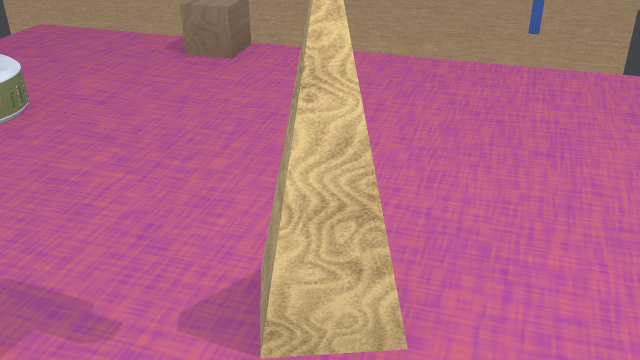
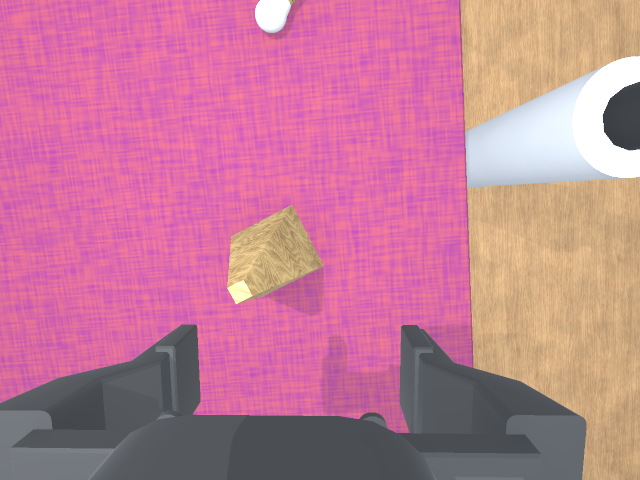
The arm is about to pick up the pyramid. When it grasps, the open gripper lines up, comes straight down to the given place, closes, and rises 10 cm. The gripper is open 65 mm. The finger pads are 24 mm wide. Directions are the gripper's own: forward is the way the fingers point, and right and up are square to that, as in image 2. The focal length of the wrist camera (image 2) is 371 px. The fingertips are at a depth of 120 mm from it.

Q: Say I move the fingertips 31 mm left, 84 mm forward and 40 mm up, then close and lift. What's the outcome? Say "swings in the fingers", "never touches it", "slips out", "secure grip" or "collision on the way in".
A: never touches it
